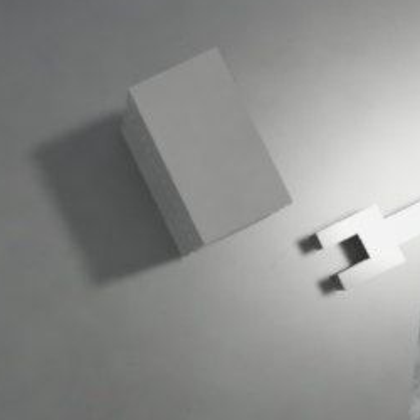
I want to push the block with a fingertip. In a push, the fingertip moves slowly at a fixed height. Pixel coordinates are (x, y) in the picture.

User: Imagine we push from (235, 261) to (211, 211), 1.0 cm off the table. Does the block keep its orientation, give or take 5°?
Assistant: Yes.
